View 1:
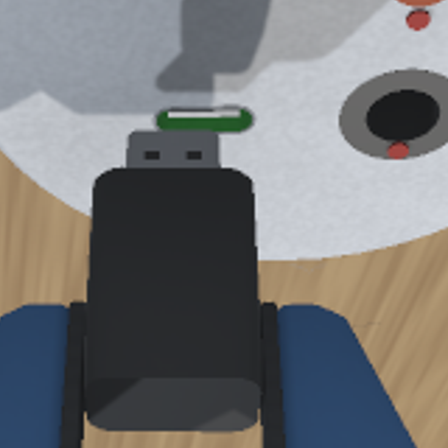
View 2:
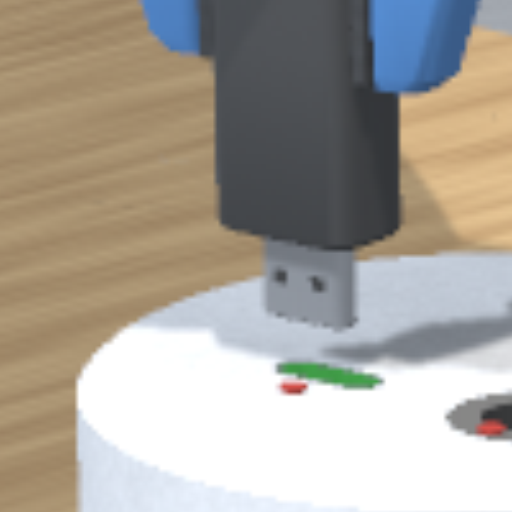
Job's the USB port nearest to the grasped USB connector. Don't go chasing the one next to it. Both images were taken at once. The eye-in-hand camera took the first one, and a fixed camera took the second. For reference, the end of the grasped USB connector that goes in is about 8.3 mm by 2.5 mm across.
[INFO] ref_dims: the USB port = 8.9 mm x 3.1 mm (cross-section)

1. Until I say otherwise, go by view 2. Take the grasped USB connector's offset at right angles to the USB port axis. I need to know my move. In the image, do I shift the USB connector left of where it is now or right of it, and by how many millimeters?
Right of it, 1.3 mm
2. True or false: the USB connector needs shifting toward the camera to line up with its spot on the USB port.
True
